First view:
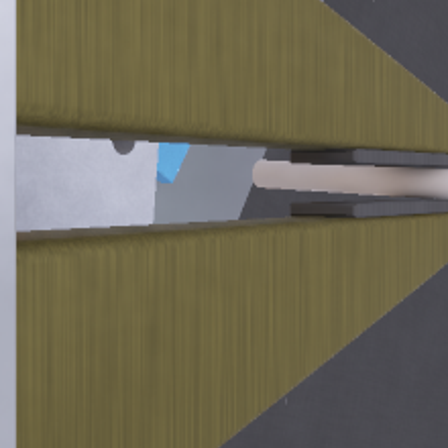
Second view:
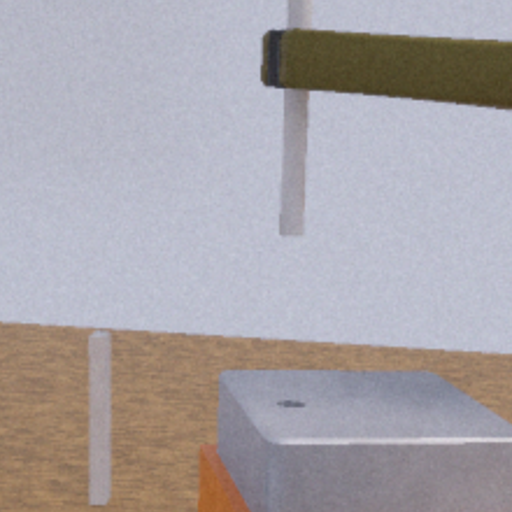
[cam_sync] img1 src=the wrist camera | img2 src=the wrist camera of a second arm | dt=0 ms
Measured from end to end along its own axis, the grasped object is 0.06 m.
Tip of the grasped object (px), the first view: (260, 173)
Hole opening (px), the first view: (123, 139)
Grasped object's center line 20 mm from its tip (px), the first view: (354, 179)
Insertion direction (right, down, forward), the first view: [-0.89, -0.02, 0.46]
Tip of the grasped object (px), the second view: (291, 235)
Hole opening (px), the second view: (291, 404)
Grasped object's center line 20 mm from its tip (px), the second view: (295, 134)
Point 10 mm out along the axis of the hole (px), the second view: (293, 357)
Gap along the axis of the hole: 34.3 mm
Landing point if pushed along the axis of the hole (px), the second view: (283, 397)
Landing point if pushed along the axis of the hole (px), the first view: (122, 171)
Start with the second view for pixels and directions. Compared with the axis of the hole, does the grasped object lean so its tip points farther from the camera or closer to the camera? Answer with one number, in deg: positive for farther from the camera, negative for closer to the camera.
-2
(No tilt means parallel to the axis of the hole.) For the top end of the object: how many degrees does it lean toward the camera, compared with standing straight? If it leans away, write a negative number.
-2°
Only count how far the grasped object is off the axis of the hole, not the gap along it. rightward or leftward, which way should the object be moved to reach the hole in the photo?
rightward
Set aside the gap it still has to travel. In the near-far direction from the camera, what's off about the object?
It's too far from the camera.
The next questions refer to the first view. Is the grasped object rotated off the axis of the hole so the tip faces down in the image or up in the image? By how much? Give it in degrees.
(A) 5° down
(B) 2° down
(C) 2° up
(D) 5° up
C
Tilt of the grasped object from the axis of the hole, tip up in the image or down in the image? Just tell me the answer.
Up
